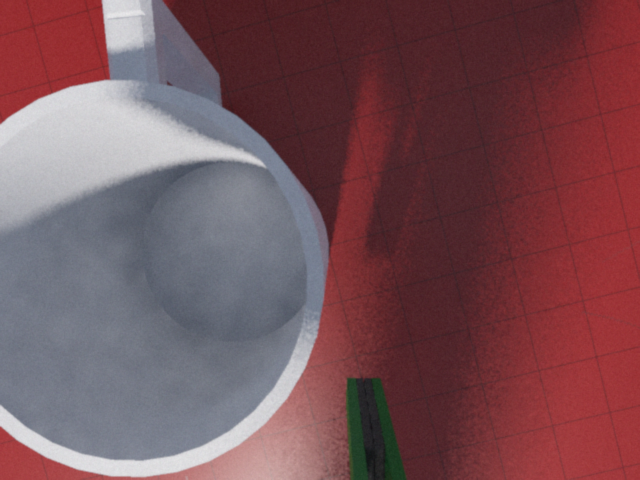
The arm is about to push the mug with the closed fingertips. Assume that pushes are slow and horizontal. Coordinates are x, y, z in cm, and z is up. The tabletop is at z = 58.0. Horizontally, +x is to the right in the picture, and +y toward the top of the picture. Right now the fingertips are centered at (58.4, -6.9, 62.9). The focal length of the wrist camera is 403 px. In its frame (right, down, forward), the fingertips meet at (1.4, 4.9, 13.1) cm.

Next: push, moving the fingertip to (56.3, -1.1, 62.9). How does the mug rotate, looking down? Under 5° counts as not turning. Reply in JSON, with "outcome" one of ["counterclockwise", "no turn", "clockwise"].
{"outcome": "counterclockwise"}

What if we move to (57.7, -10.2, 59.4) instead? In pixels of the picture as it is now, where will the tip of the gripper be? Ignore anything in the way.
(338, 436)

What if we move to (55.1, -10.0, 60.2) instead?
(272, 439)

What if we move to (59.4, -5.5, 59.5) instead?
(380, 323)

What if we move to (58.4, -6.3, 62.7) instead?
(362, 372)

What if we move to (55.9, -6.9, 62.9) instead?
(287, 391)
